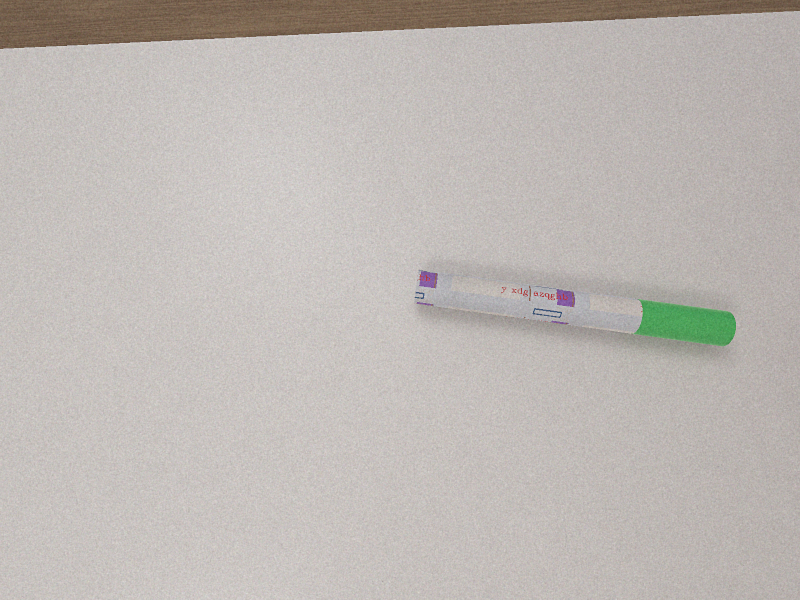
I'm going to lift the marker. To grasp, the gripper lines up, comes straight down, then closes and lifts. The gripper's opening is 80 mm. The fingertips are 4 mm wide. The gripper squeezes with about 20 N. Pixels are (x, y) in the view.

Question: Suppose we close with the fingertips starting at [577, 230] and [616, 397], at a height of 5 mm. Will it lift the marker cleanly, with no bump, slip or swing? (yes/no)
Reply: yes
